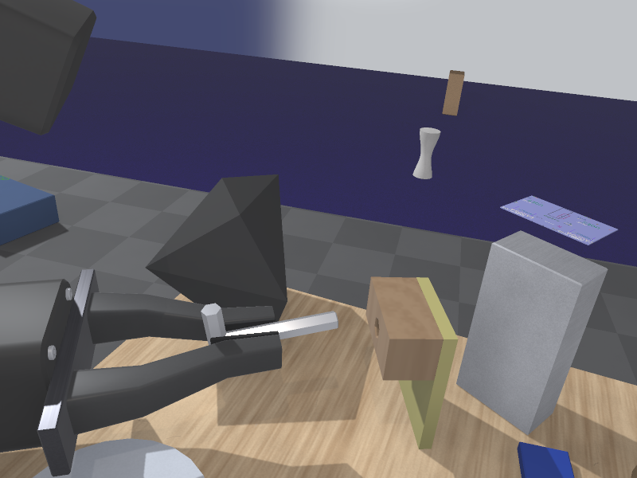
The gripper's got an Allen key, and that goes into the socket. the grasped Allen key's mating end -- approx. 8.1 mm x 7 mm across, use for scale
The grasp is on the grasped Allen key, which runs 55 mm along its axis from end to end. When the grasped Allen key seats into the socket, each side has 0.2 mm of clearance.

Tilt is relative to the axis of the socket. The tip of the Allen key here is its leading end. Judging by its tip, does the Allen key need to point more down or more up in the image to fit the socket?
down
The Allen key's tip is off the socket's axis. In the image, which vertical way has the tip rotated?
Up
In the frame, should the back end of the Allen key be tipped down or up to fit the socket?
up
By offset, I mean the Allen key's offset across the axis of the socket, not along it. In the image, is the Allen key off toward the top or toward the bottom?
Top
